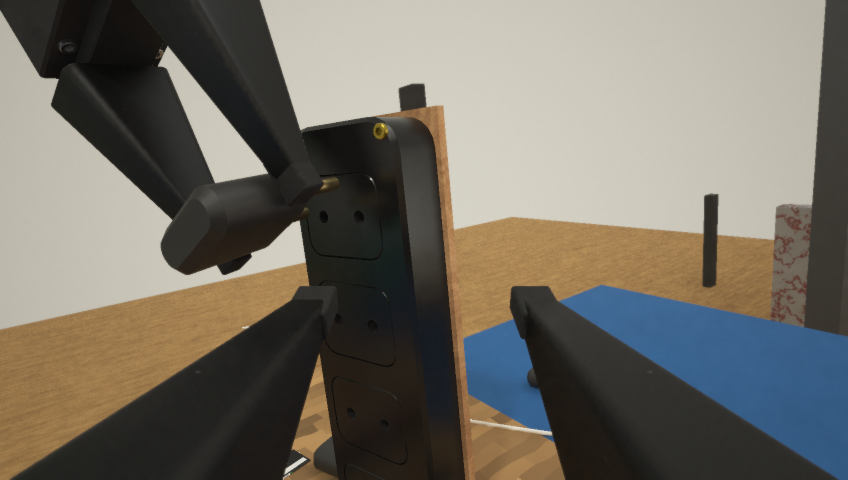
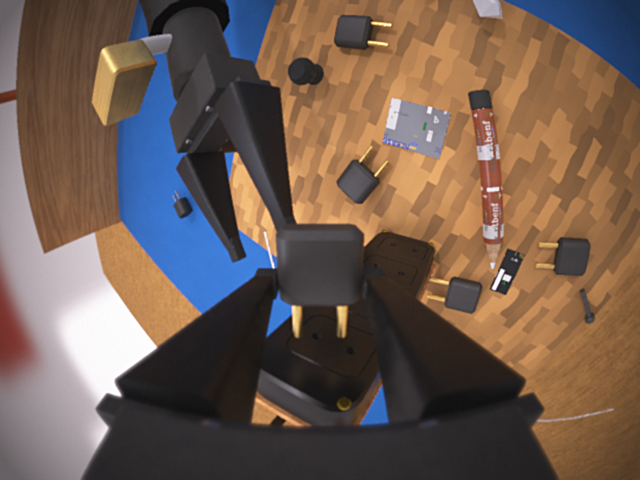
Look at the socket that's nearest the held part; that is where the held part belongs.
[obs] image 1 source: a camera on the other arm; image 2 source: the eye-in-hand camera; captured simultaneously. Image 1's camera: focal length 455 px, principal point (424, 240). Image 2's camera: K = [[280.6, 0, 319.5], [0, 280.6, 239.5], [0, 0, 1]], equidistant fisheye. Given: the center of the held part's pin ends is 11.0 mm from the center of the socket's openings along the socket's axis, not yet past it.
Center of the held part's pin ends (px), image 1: (320, 198)
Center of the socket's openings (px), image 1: (340, 217)
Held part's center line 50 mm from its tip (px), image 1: (185, 235)
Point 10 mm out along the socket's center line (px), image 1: (320, 221)
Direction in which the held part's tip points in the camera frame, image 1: [0.51, -0.27, 0.82]
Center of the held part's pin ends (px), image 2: (319, 335)
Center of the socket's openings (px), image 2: (333, 343)
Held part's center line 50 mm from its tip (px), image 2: (319, 228)
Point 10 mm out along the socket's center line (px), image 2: (334, 328)
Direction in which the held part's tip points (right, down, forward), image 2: [0.00, 0.94, 0.34]
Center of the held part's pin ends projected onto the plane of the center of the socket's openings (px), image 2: (318, 351)
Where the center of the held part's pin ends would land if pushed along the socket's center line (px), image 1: (343, 193)

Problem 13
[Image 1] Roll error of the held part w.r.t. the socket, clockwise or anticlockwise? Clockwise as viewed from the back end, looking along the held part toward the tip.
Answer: Anticlockwise

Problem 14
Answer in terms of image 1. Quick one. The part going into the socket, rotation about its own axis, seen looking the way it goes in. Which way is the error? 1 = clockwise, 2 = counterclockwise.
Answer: 2

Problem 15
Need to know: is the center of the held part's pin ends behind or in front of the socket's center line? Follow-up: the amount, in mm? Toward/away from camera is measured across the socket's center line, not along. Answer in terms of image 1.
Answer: In front, 4.2 mm

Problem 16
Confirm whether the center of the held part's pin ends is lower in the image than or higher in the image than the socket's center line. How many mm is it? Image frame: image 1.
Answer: Higher, 8.1 mm

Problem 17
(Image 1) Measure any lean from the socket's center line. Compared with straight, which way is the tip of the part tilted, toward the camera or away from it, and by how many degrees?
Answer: Away from the camera, 4.7°

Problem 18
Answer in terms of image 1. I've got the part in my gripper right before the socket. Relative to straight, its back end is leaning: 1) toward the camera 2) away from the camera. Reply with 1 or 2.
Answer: 1

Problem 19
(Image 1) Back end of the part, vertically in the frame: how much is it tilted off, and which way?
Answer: 3.9°, down
